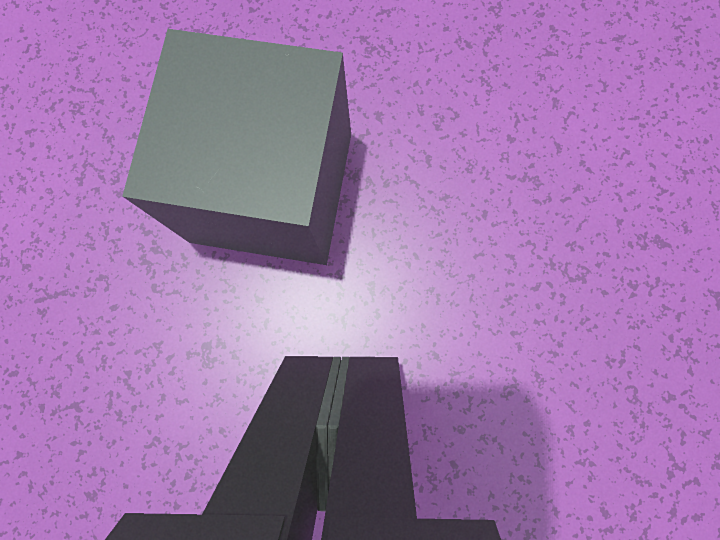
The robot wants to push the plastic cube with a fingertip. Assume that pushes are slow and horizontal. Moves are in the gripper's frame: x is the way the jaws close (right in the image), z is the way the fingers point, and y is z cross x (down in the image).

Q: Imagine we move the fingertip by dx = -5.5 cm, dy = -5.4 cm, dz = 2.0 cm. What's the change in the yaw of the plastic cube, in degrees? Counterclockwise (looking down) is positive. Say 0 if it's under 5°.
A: -22

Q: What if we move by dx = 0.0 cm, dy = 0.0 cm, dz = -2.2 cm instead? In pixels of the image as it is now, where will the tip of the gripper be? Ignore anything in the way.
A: [335, 422]
